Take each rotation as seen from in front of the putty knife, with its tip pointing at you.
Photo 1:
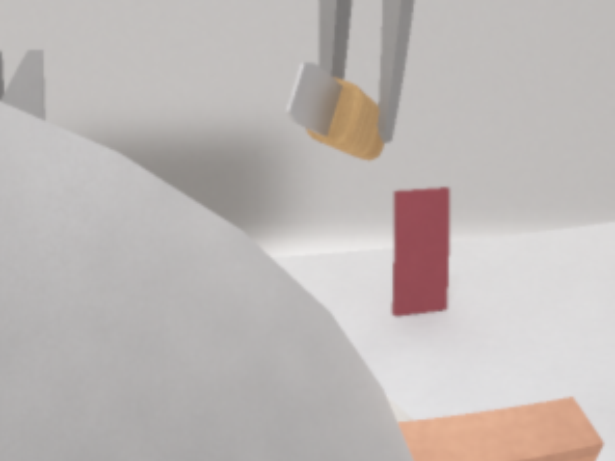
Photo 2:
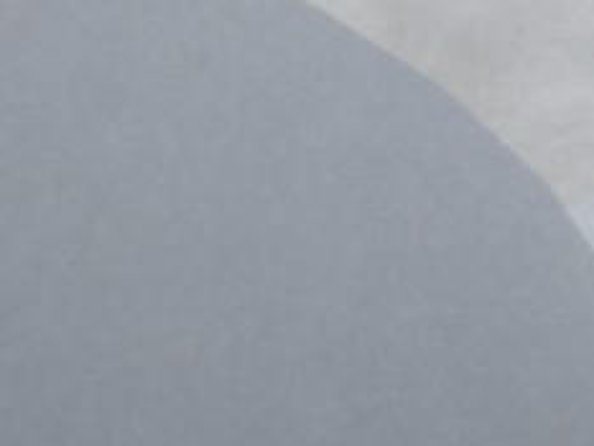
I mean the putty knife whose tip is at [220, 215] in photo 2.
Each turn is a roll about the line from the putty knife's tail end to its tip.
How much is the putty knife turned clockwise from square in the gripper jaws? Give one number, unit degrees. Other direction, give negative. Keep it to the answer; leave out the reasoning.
17.8
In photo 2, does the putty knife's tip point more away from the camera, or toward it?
away
